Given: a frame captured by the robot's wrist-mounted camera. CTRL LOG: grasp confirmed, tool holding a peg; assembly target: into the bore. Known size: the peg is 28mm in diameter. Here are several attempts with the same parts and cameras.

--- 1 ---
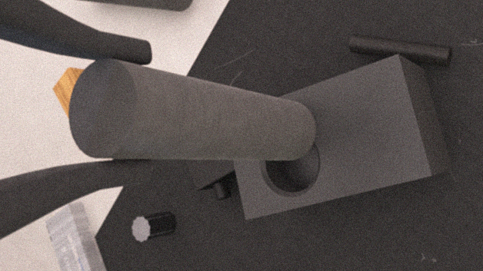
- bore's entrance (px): (289, 162)
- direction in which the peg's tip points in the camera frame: [0.44, 0.08, 0.89]

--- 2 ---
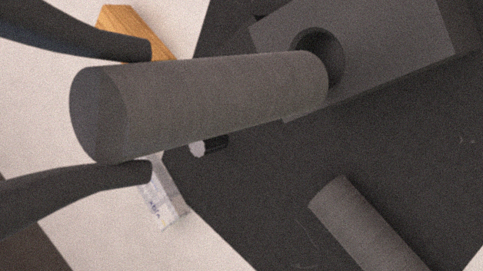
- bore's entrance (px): (315, 62)
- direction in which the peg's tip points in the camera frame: [0.52, -0.18, 0.83]

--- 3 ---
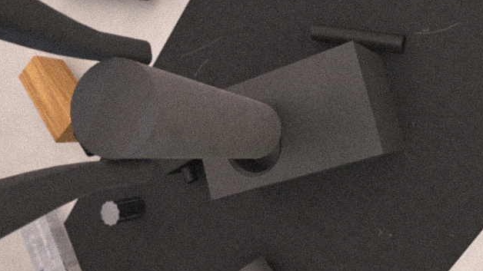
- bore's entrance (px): (252, 143)
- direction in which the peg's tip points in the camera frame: [0.22, 0.08, 0.97]

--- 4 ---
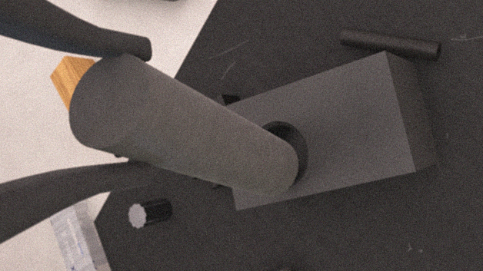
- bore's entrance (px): (278, 155)
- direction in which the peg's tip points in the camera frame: [0.33, 0.28, 0.90]

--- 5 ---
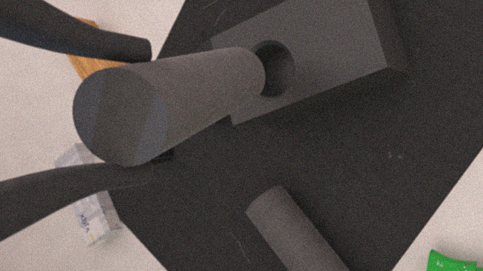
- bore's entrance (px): (268, 70)
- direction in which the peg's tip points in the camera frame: [0.12, -0.22, 0.97]
